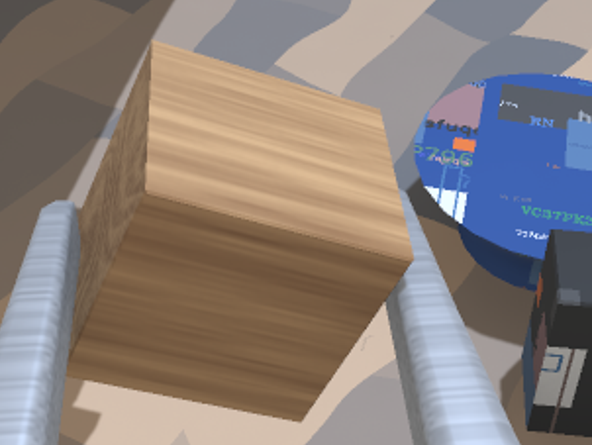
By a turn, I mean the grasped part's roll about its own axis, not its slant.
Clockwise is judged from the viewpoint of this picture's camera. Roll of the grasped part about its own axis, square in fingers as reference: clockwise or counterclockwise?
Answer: Clockwise

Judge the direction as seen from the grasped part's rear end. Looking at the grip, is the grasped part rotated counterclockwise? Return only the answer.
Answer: No

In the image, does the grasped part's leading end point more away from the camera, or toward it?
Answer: Away
